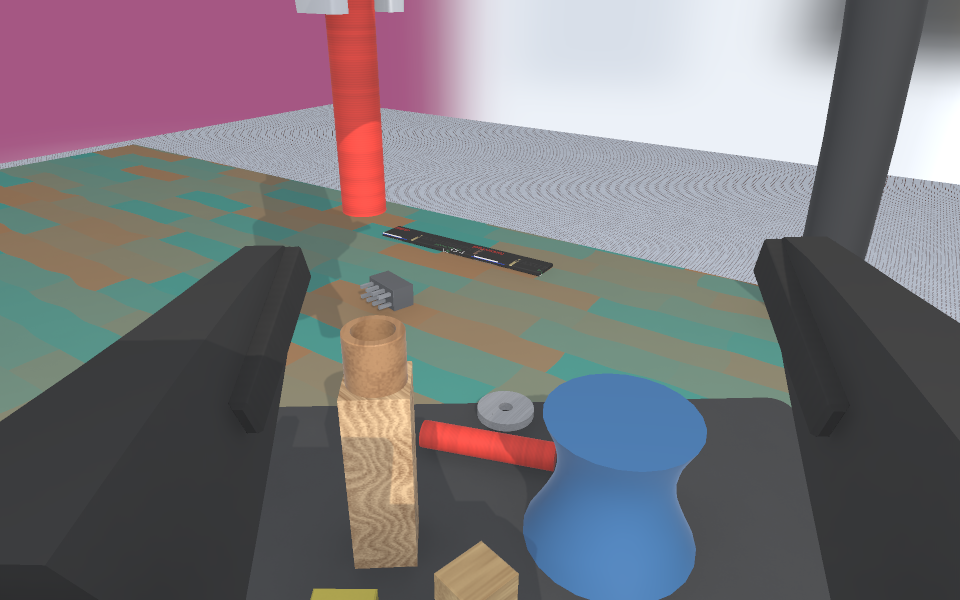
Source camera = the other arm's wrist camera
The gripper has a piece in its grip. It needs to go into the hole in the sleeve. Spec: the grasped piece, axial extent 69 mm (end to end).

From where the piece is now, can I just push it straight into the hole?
Yes. It's lined up and straight, so guide it straight in.
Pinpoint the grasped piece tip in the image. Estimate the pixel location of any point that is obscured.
(364, 210)
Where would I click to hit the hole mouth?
(372, 329)
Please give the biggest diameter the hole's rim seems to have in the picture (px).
46 px
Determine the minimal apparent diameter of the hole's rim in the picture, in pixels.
22 px
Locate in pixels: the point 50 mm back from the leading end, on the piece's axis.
(352, 45)
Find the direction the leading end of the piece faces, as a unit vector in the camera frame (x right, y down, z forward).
[-0.01, 0.90, 0.44]
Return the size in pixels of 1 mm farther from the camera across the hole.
1.3
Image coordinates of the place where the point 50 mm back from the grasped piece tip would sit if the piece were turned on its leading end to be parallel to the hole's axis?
(352, 45)
